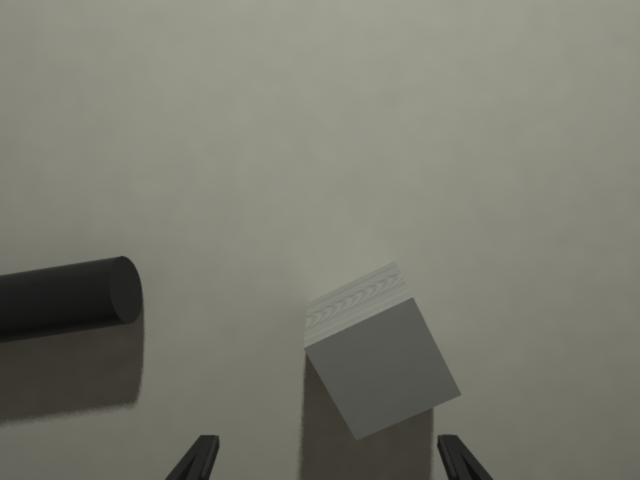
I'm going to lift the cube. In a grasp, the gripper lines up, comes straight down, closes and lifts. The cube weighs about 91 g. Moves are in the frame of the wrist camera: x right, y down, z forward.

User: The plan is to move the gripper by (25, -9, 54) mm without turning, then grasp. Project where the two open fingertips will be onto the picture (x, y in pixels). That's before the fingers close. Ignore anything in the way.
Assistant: (304, 364) and (463, 363)

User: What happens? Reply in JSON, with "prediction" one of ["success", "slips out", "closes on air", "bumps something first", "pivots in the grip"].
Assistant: {"prediction": "success"}

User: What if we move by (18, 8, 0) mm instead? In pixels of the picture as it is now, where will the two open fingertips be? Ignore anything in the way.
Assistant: (278, 467) and (496, 467)

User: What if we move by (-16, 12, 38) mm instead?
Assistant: (199, 429) and (371, 429)
